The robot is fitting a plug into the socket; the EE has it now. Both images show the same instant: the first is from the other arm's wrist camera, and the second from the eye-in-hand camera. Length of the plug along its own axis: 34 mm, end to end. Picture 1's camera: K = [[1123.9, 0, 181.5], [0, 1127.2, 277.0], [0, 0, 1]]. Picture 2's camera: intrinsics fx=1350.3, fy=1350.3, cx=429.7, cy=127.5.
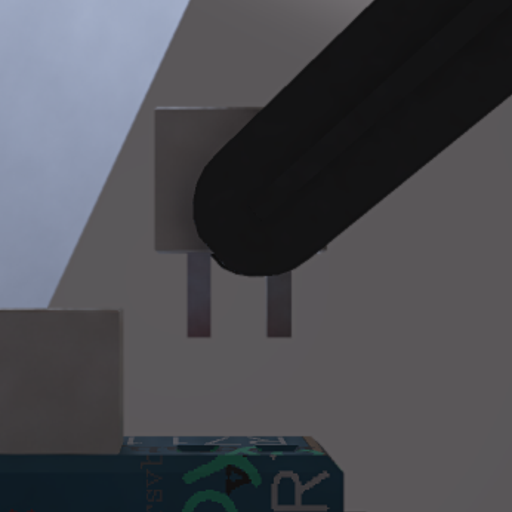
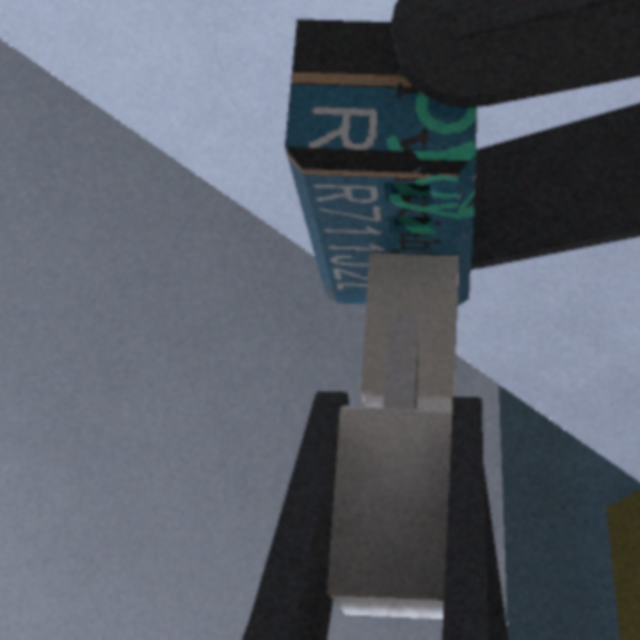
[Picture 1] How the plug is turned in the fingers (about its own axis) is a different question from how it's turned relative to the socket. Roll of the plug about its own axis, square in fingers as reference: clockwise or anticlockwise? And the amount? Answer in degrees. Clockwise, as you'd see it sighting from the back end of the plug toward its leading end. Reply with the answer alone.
0°
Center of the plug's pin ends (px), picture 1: (238, 336)
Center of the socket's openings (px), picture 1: (238, 448)
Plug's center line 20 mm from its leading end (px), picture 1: (238, 203)
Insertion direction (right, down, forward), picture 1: [0.00, 1.00, 0.00]
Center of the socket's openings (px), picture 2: (411, 209)
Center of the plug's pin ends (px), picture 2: (404, 331)
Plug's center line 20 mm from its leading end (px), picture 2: (396, 490)
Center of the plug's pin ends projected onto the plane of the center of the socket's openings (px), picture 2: (411, 209)
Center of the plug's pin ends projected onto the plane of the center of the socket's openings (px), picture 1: (238, 448)

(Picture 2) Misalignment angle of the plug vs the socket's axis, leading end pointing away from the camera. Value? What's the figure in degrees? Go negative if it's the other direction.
0
